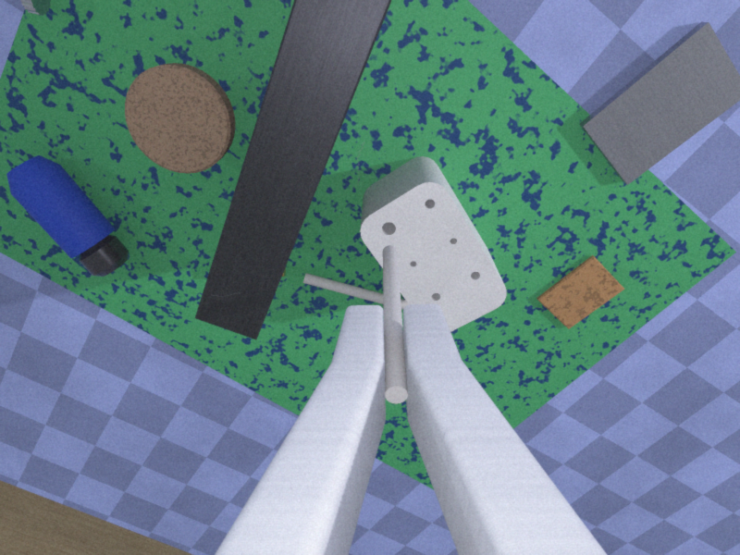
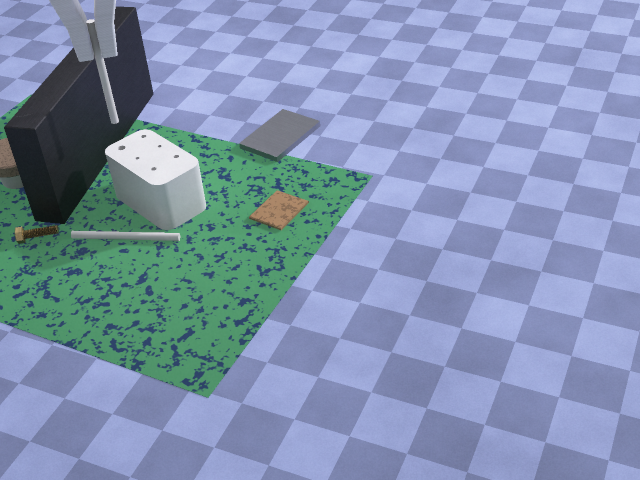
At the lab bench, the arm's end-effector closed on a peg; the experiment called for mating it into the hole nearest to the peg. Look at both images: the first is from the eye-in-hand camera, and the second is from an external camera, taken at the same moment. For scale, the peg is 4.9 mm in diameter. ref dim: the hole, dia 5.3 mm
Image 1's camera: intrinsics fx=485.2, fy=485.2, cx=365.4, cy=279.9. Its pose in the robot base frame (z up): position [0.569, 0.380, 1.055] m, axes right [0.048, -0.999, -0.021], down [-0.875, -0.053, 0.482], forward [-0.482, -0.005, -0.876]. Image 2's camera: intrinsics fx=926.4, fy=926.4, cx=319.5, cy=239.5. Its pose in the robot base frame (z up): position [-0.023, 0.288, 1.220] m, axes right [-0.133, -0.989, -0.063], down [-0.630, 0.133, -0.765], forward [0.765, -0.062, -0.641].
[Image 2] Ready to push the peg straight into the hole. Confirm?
Yes. It's lined up and straight, so slide it straight in.

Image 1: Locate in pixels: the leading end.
(389, 251)

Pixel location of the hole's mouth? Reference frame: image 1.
(388, 228)

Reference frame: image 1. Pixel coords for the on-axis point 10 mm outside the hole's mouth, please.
(389, 239)

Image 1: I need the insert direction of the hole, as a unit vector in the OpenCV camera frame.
[0.02, -0.48, 0.88]

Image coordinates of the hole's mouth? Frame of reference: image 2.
(121, 147)

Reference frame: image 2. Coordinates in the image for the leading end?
(114, 121)

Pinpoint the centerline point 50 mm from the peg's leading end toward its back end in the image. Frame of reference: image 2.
(97, 52)

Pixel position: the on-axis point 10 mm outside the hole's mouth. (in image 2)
(118, 135)

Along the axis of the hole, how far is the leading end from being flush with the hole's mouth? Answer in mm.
20.4 mm

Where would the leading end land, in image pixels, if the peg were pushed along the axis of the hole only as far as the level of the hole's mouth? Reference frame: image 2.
(121, 147)

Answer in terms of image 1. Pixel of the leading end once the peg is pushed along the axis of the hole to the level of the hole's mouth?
(388, 228)

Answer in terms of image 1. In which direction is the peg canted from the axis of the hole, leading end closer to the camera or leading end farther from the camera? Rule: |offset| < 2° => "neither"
neither
